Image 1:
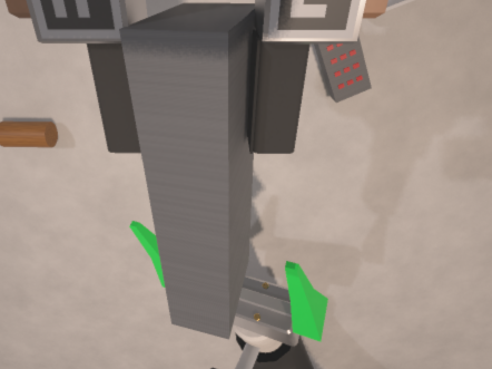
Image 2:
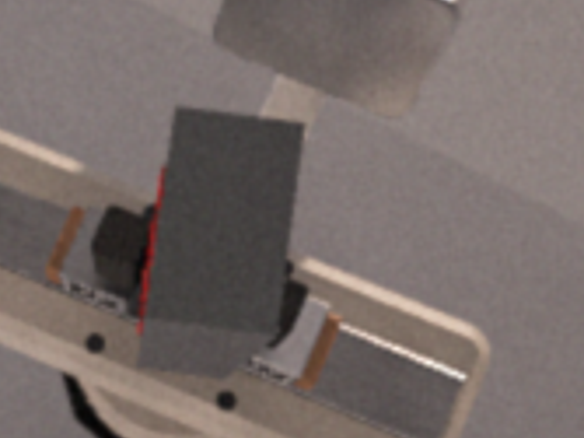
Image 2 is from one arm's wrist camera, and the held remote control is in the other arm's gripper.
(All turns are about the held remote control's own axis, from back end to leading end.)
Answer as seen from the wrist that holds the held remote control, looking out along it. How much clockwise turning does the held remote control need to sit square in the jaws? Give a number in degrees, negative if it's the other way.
-15.3
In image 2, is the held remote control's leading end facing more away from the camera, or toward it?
Toward
